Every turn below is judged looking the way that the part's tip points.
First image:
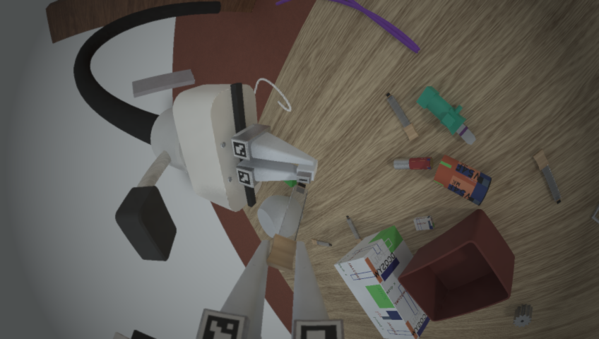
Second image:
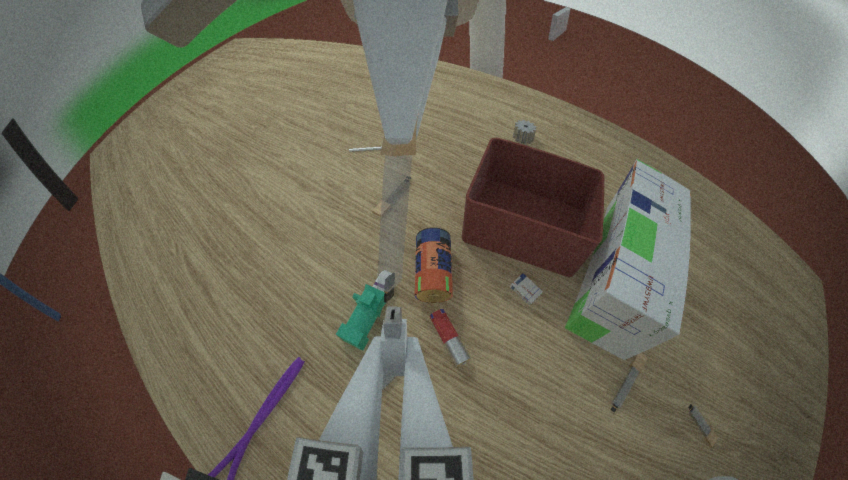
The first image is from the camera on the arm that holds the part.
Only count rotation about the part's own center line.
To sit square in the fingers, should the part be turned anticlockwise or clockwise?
anticlockwise
